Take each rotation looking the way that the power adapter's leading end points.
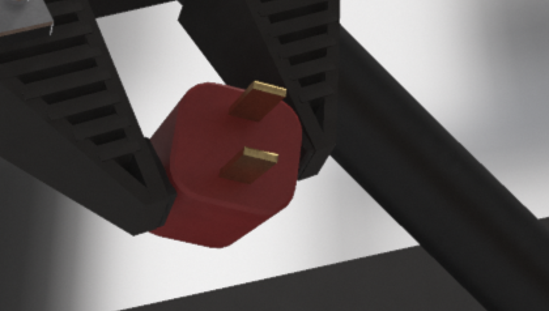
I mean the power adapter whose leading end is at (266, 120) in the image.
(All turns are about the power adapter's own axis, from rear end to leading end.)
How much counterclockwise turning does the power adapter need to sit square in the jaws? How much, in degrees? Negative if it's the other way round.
-31

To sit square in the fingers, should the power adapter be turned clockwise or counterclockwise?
Clockwise
